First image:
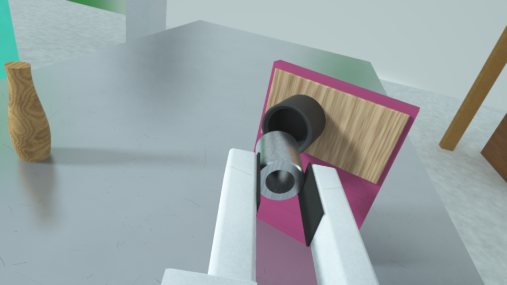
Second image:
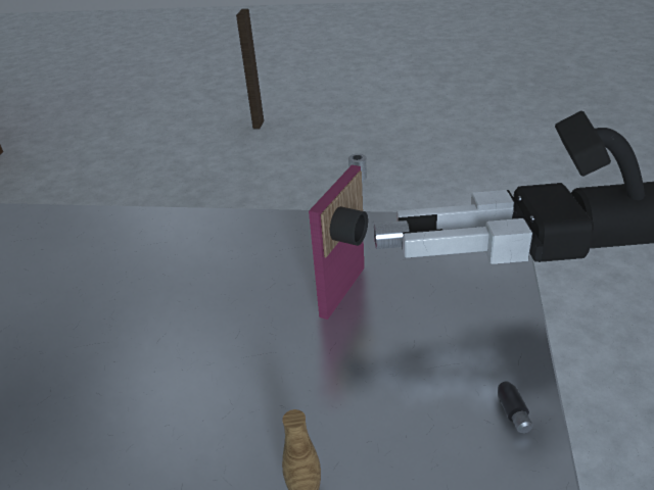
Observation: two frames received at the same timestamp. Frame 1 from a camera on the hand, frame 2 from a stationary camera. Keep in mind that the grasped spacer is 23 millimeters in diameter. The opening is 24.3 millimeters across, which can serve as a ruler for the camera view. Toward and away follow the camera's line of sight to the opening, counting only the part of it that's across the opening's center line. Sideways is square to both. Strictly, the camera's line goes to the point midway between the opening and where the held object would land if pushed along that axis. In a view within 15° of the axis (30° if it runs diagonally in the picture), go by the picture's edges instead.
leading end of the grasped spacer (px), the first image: x=277, y=149
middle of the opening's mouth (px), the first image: x=285, y=130
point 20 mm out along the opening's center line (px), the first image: x=269, y=142
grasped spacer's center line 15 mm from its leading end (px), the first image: x=278, y=165
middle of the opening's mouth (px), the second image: x=361, y=228
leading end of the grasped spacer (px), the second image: x=375, y=236
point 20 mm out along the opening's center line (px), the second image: x=382, y=233
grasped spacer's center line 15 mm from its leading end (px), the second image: x=392, y=234
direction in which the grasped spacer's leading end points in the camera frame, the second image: [-1.00, 0.08, 0.00]
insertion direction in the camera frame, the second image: [-0.89, -0.21, 0.40]
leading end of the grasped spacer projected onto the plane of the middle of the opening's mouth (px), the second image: x=362, y=233
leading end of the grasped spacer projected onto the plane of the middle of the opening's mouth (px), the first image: x=286, y=142
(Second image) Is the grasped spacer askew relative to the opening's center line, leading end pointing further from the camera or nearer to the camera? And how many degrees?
nearer, 24.5°
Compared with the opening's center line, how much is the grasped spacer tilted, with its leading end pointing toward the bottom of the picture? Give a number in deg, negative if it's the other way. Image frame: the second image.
17.4
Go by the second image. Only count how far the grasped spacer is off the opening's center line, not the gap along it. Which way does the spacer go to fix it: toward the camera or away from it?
Toward the camera, 5.7 mm.
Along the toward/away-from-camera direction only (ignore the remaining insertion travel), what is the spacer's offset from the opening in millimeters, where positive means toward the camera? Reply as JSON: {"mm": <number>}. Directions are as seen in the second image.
{"mm": -5.7}
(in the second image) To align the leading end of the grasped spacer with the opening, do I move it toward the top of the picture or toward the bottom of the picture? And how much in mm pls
up, 3.8 mm
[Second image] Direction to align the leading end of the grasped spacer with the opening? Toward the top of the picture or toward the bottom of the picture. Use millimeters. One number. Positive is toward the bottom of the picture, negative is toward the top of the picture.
-3.8
